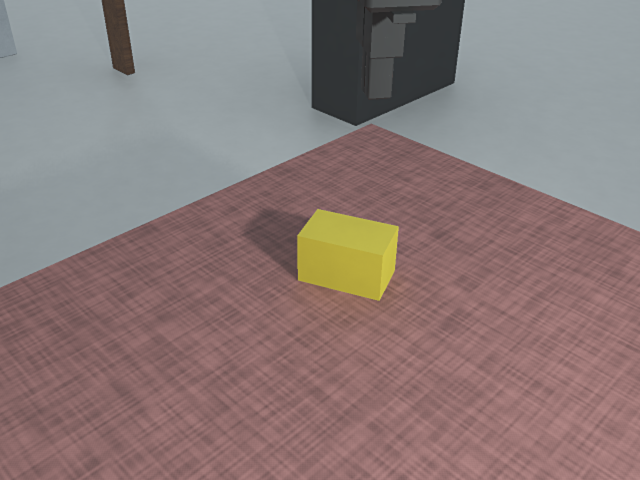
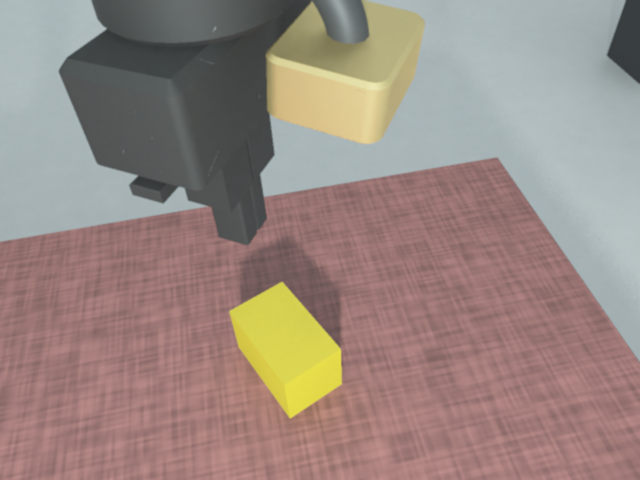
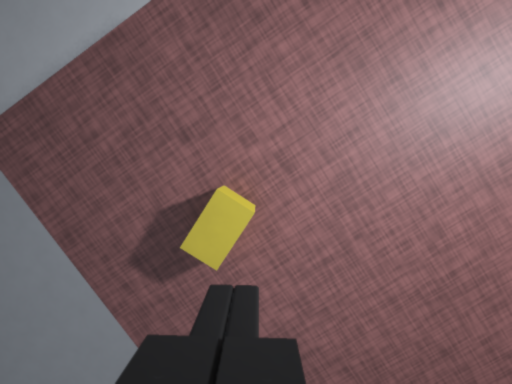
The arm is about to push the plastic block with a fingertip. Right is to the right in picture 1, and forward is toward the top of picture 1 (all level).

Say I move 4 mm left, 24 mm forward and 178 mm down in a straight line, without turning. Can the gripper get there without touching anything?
No.
